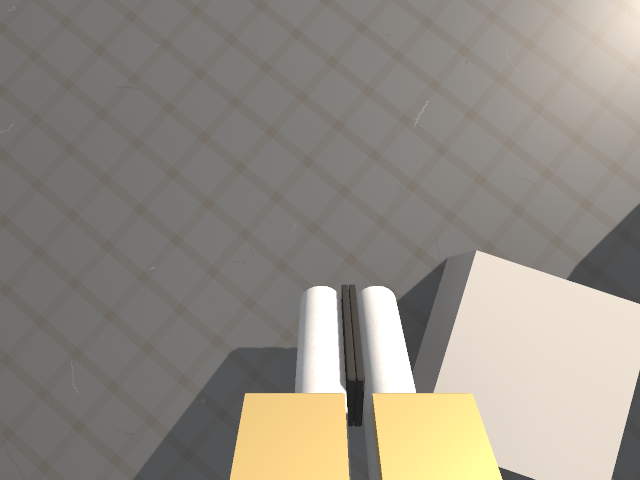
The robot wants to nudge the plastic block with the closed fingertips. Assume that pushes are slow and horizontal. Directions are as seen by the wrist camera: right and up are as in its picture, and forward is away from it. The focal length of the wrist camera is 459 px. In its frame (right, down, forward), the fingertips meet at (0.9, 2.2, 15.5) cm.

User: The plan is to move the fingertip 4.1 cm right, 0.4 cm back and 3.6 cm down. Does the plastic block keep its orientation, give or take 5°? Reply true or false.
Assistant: false

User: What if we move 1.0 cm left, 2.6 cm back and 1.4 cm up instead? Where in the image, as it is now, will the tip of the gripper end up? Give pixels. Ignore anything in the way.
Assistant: (317, 270)

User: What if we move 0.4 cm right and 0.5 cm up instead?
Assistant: (359, 291)

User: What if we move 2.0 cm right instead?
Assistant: (407, 306)

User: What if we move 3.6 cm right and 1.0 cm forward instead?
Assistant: (446, 303)
